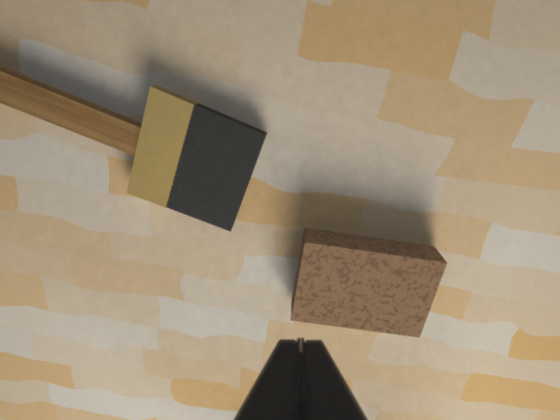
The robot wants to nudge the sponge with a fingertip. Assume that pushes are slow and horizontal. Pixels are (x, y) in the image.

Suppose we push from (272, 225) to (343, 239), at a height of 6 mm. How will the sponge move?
It slides, and turns clockwise by about 20° (seen from above).

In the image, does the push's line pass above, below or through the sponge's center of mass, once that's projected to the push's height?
Above it

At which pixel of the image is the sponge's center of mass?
(362, 283)

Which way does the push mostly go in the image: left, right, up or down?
right
